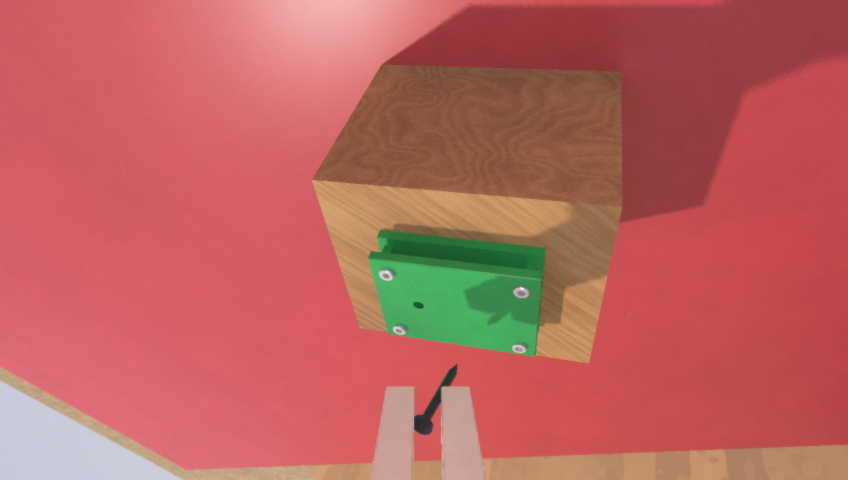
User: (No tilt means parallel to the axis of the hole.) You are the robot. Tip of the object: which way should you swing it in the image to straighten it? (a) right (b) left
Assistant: b
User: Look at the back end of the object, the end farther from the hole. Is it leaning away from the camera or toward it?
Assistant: Toward it
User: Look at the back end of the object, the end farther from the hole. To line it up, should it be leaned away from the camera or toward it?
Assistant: Away
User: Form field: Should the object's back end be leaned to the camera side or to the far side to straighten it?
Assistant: The back end should be leaned 18° to the far side.
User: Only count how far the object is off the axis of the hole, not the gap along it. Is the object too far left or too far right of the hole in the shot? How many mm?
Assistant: Right, 17 mm
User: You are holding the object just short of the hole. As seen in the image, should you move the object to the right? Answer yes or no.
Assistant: No
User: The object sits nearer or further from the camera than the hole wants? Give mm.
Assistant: Further, 6 mm.
